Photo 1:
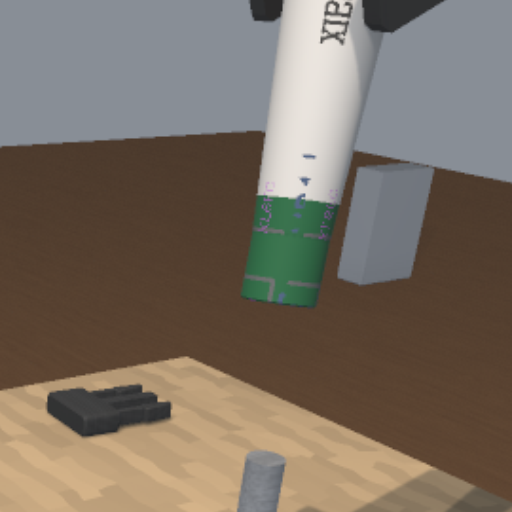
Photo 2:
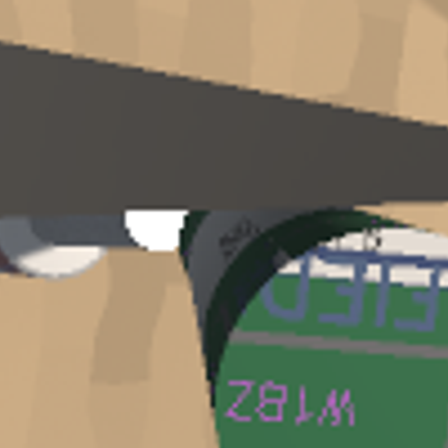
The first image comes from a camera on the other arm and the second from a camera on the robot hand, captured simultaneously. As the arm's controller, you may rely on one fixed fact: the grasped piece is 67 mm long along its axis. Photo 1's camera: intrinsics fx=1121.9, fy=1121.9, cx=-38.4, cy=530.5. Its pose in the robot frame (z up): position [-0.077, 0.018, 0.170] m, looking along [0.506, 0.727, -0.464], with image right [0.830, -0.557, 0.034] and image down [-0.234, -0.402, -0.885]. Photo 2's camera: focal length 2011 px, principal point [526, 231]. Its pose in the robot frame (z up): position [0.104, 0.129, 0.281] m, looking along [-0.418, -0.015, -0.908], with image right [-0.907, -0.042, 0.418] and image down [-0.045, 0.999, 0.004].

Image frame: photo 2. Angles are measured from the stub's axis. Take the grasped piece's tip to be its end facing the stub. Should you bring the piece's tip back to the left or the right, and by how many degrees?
The left, 11°

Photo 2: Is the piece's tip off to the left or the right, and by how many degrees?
The right, 11°

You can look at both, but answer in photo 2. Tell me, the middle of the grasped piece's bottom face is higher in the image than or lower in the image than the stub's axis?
Lower

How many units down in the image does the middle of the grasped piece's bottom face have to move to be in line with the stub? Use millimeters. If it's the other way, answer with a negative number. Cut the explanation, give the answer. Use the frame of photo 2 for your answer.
-2.1

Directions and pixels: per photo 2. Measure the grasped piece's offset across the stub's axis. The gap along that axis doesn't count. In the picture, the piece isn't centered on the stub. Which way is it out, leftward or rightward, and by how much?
Rightward, 0.8 mm

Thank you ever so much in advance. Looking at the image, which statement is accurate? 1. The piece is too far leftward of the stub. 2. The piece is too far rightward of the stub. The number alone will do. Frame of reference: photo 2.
2

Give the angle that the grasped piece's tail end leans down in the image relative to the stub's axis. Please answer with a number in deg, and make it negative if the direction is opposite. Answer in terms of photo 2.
6
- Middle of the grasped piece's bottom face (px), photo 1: [278, 302]
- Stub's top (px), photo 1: [265, 458]
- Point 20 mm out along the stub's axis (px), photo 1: [286, 337]
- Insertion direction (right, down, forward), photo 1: [-0.03, 0.89, 0.46]
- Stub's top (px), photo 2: [160, 216]
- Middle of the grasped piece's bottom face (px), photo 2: [248, 241]
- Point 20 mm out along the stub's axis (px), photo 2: [221, 215]
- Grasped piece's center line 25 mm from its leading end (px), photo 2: [286, 284]
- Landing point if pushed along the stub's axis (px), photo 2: [169, 239]
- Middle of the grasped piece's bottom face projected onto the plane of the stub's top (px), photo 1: [252, 454]

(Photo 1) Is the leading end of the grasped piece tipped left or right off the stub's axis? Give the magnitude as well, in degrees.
Left, 1 degree

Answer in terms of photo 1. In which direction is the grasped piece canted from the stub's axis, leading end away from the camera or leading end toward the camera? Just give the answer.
Toward
